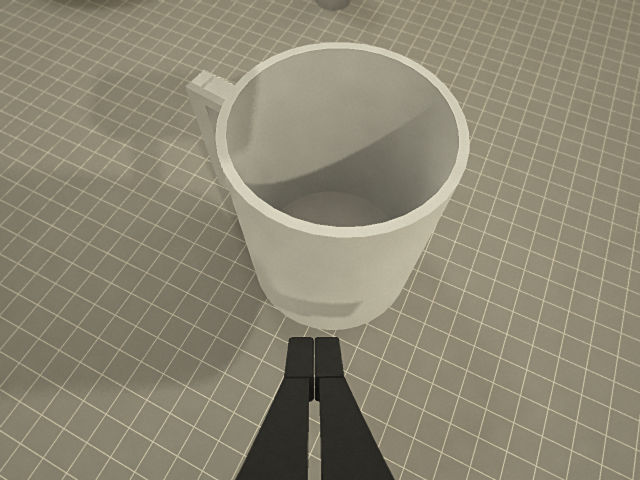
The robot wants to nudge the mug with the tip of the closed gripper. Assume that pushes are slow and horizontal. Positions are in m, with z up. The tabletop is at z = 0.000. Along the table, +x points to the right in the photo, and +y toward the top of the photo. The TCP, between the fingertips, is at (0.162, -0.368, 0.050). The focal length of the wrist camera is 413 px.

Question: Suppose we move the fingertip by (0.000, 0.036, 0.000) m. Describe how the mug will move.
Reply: It slides along with almost no turn.

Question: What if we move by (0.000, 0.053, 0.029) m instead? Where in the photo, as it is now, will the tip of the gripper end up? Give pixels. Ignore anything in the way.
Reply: (314, 190)
